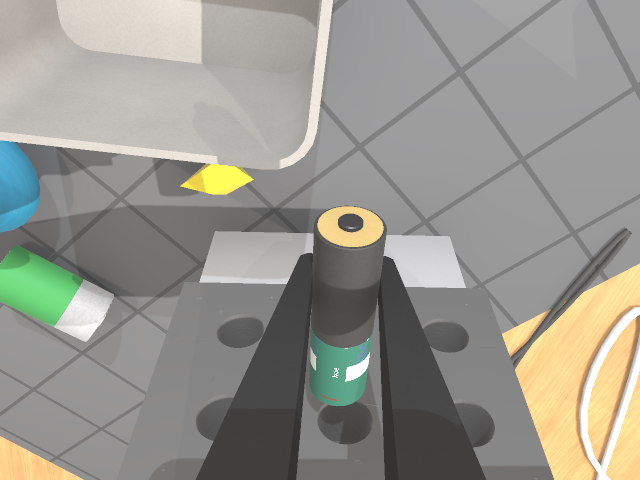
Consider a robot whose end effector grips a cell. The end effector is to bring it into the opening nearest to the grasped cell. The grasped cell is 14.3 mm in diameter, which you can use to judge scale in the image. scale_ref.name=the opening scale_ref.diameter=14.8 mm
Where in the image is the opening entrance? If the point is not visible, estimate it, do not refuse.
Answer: [345, 419]
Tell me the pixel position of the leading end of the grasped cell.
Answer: [337, 382]
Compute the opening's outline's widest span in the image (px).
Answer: 56 px
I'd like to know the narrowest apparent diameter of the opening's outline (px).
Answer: 47 px
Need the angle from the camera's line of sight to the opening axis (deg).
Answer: 36°
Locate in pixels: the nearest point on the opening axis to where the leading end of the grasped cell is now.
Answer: [347, 388]
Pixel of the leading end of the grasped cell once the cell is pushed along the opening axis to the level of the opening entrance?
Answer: [335, 414]
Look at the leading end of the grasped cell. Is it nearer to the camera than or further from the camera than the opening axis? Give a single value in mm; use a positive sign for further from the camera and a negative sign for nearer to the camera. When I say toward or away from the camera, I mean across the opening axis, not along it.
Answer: 1.6
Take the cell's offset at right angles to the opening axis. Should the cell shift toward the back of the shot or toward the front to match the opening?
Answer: Toward the front
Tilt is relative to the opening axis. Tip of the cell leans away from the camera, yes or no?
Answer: Yes
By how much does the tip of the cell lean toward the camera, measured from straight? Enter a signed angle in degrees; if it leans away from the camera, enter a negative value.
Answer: -3°
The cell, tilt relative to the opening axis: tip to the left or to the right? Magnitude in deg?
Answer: Left, 1°
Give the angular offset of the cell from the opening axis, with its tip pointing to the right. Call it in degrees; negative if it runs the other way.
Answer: -1
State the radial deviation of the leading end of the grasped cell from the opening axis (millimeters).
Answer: 3.0 mm
